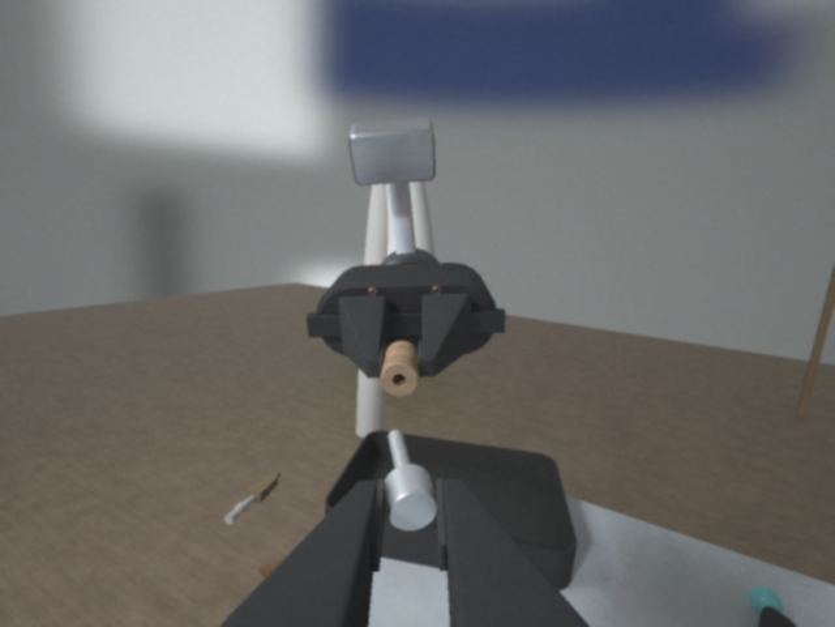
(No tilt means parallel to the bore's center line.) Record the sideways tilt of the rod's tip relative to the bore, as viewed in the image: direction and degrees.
Left, 12.1°

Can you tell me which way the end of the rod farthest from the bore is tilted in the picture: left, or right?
Right

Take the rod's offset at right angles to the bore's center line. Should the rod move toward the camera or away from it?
toward
